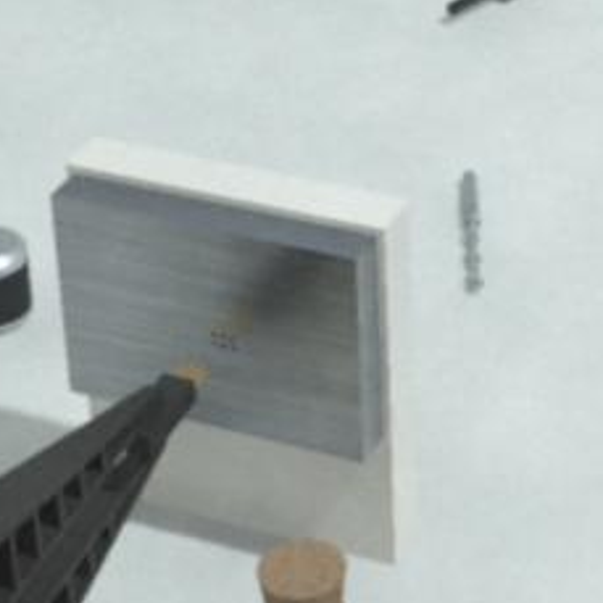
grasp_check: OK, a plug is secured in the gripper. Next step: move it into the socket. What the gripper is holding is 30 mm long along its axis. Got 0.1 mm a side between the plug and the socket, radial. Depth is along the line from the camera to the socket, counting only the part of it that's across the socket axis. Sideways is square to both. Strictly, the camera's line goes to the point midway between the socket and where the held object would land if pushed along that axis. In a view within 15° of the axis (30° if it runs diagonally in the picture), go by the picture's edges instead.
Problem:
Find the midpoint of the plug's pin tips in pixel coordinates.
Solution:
(195, 367)
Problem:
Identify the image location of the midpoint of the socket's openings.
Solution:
(223, 342)
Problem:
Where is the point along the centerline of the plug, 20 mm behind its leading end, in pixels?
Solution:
(155, 418)
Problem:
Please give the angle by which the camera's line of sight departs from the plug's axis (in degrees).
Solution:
48
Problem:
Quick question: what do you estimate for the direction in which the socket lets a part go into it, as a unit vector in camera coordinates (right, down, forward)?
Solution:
[0.37, -0.38, 0.85]
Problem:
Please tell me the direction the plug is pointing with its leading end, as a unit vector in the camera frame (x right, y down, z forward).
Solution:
[0.36, -0.45, 0.82]
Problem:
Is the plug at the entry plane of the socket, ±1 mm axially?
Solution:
no
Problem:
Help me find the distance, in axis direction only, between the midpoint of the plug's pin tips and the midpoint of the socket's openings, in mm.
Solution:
7.9
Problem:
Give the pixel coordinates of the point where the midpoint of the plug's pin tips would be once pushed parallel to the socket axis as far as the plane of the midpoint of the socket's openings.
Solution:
(210, 349)
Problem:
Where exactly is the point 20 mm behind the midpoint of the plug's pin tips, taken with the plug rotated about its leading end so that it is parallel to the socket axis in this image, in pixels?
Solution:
(154, 413)
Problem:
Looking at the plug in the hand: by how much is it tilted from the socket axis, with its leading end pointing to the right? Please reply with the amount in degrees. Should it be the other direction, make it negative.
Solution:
-2
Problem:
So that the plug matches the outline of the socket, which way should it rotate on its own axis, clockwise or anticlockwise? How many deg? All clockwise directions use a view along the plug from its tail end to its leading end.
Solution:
Unclear from this view: probably between 28° clockwise and 6° anticlockwise. I'd look again from closer, or from another side.
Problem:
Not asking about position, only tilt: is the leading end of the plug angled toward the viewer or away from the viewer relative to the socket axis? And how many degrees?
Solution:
3° toward
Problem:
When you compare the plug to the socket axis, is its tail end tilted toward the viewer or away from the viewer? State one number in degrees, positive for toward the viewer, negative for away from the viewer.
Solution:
-3
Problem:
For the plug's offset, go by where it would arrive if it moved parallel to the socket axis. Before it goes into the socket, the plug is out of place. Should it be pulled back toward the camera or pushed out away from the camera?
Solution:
Pulled back
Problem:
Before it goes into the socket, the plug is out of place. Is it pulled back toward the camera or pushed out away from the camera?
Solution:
Pushed out
